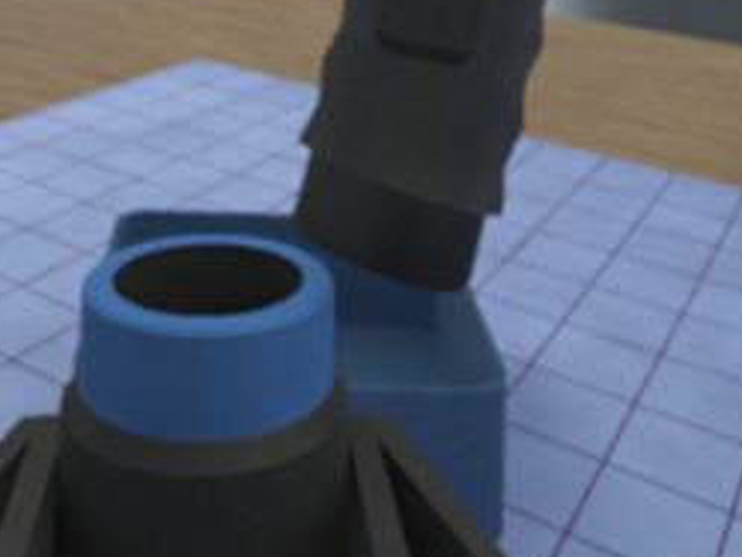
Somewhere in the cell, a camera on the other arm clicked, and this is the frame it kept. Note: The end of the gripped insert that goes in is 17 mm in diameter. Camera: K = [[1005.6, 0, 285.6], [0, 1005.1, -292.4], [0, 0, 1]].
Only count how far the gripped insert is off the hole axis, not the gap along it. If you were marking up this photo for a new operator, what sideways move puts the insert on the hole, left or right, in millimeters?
Left, 15.6 mm
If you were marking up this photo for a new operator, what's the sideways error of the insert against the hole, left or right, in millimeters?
Right, 15.6 mm
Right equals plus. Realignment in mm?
-15.6 mm
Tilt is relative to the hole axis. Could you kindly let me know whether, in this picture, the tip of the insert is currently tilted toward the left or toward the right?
The tip is tilted toward the left.
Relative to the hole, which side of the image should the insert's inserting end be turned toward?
Right
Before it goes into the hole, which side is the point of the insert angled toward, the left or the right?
It's angled toward the left.
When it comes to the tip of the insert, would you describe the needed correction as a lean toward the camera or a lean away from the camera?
Away
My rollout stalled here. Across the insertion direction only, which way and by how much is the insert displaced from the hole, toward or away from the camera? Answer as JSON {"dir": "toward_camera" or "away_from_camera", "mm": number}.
{"dir": "toward_camera", "mm": 1.1}
